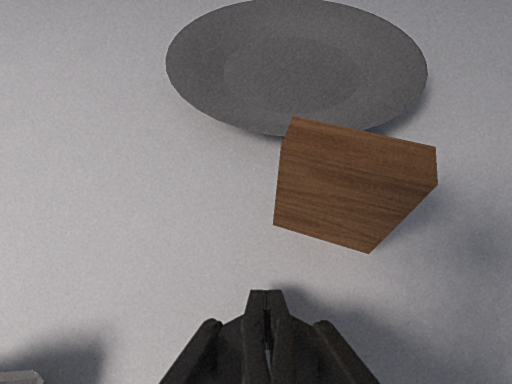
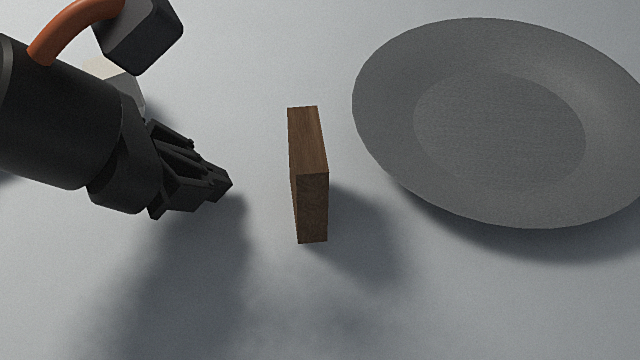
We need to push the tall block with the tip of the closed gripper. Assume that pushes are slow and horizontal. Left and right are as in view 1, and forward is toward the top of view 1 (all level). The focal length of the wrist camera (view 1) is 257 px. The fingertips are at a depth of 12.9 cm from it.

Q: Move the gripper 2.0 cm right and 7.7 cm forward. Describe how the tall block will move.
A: It slides, and turns clockwise by about 25° (seen from above).
